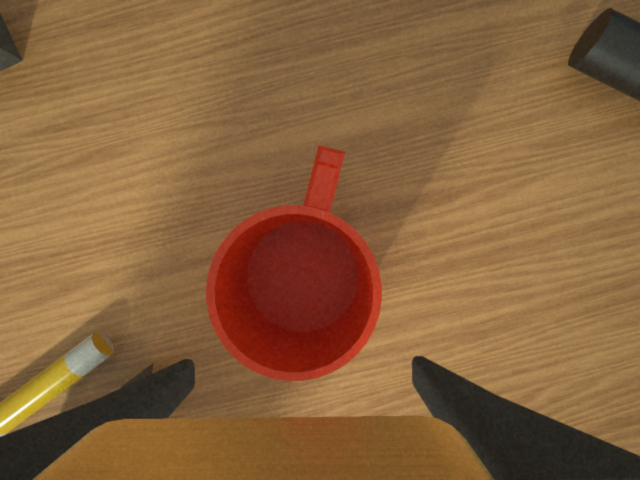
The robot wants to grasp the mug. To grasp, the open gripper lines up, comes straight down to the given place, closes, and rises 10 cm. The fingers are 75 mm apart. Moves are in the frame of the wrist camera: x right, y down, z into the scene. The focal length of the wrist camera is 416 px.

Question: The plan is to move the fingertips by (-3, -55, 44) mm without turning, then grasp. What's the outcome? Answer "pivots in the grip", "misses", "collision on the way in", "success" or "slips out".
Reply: success
